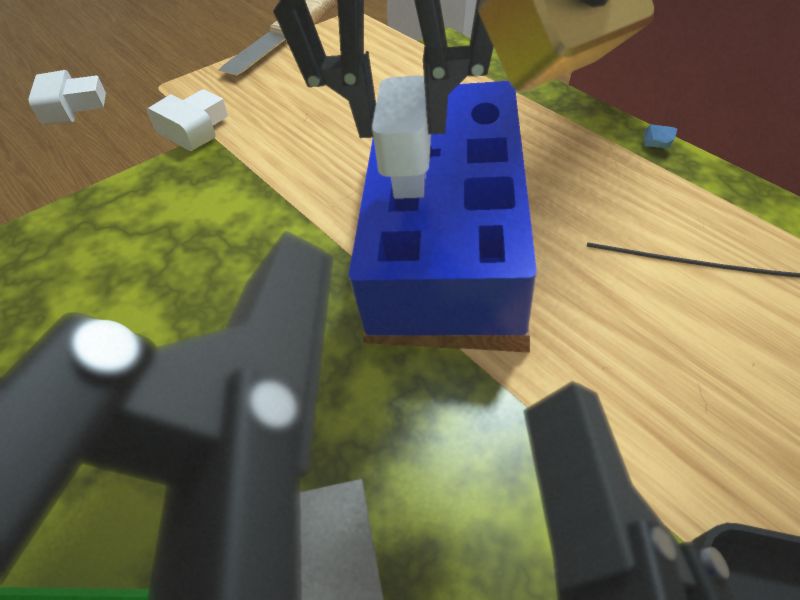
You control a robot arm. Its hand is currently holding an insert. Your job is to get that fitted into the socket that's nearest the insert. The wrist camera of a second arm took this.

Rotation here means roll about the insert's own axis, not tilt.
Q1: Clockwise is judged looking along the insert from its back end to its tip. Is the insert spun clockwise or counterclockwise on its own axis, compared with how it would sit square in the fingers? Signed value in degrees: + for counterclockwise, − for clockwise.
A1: 0
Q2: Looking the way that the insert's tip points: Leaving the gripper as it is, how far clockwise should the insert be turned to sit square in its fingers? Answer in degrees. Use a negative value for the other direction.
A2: 0
